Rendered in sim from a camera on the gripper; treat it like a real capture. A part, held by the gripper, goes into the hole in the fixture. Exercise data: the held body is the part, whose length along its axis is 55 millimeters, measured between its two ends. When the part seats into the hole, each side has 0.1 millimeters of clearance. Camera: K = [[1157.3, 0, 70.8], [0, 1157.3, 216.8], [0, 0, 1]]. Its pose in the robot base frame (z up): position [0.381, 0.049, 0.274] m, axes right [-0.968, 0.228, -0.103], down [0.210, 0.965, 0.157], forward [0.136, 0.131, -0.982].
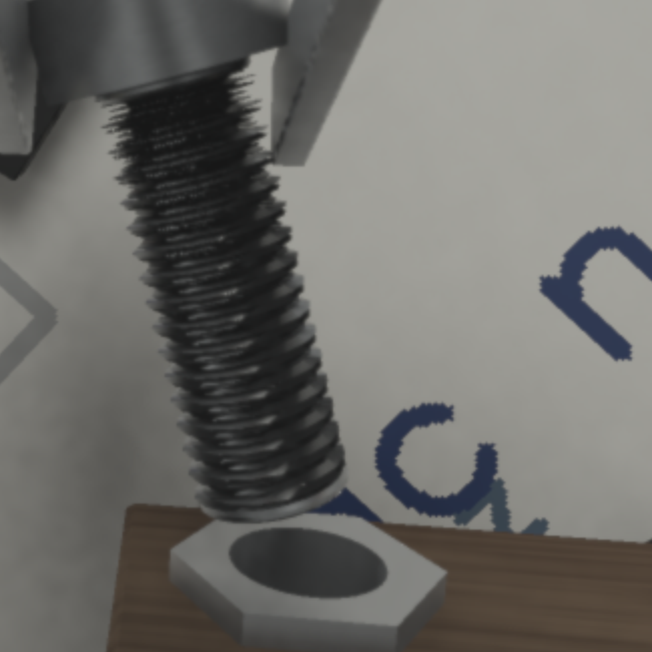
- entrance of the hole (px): (307, 560)
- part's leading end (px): (273, 490)
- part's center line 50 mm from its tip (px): (154, 4)
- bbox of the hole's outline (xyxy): [229, 527, 387, 598]
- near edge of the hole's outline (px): (305, 597)
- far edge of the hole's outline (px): (308, 528)
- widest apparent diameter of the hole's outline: 160 px
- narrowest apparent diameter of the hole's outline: 68 px
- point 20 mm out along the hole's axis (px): (321, 375)
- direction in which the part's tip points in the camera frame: [0.25, 0.96, 0.12]
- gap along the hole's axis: 8.4 mm
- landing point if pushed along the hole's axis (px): (268, 568)

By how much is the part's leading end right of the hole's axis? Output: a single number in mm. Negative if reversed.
-3.8

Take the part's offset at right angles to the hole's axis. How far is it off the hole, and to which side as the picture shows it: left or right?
3.8 mm to the left

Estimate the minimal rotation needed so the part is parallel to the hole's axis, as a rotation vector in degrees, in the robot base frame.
[0, 0, -17]

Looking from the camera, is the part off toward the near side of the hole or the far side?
Near side

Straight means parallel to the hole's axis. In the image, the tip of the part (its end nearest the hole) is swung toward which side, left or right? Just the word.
right

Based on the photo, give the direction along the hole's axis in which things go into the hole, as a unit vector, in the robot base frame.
[0.27, 0.96, 0.00]

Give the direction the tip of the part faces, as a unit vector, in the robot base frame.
[-0.02, 1.00, 0.00]
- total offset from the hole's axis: 4.9 mm
